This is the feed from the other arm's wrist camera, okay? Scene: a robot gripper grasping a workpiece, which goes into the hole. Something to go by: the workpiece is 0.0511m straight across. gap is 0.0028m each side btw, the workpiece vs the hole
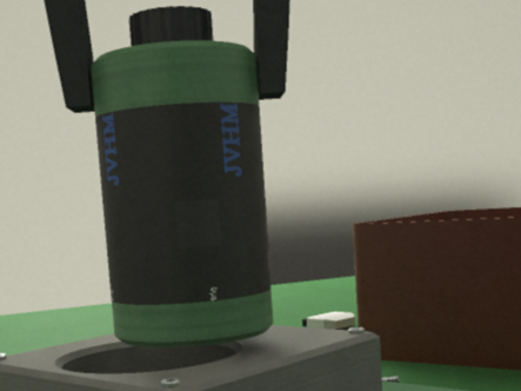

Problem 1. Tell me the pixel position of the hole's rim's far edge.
(150,339)
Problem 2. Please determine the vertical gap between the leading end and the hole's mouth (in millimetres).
5.4 mm
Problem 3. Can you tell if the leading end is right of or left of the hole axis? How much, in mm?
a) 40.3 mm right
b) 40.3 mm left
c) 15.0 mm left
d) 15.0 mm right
d
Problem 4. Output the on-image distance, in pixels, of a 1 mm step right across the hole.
3.1
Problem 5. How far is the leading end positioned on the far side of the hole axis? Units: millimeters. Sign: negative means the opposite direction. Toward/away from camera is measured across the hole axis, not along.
-1.6
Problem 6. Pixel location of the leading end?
(194,333)
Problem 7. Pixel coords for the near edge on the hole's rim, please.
(148,370)
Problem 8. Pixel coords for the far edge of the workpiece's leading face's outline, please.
(191,323)
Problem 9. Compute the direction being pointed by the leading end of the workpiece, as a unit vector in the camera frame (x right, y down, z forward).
[0.07, 0.99, 0.12]
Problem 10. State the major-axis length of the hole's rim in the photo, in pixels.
176 px
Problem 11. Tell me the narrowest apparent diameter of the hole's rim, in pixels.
31 px
